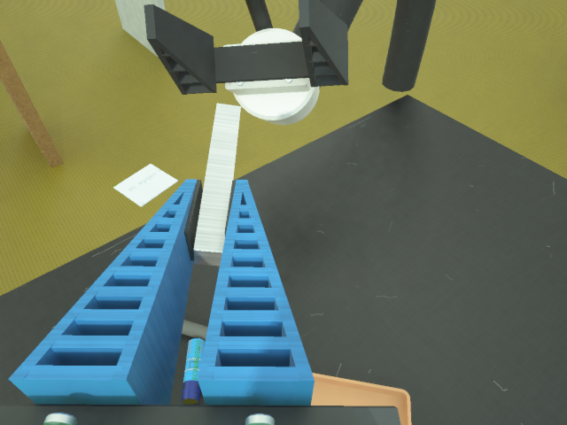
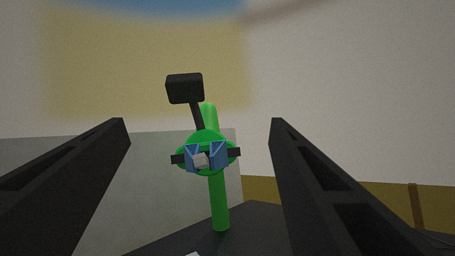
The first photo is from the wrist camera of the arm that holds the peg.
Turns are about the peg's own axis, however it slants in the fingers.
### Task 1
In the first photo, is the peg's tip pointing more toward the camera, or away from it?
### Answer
Away
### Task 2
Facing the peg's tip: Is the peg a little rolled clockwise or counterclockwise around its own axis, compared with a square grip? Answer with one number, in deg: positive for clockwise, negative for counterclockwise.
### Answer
-9
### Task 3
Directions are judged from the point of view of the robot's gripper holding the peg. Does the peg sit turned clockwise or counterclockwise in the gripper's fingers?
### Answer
Clockwise
